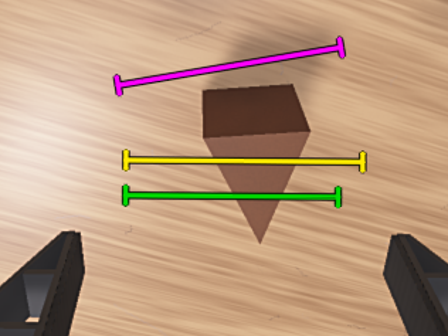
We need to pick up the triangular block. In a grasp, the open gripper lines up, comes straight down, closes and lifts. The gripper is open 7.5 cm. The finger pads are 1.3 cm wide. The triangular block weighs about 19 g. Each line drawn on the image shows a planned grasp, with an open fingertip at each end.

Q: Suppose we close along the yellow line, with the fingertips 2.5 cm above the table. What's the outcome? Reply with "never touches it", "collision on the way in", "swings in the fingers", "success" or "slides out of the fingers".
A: success
